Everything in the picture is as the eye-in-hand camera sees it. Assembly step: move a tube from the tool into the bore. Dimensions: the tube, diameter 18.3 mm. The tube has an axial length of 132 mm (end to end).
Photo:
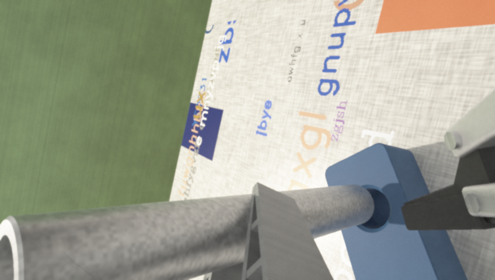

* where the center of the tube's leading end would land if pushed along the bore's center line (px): (369, 204)
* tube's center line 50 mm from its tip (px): (293, 216)
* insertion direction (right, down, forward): [0.78, 0.13, 0.61]
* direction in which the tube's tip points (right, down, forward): [0.67, 0.06, 0.74]
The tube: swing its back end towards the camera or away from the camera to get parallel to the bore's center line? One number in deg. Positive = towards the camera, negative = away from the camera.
-9
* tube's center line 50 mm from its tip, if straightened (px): (275, 202)
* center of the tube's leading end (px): (354, 204)
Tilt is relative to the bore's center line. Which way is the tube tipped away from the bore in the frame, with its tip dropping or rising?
rising
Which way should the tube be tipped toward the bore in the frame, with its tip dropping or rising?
dropping
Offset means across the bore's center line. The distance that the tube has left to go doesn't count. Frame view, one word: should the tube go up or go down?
down
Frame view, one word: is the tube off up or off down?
up
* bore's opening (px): (368, 208)
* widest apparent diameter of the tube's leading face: 41 px
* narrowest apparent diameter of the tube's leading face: 36 px
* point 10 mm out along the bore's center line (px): (357, 208)
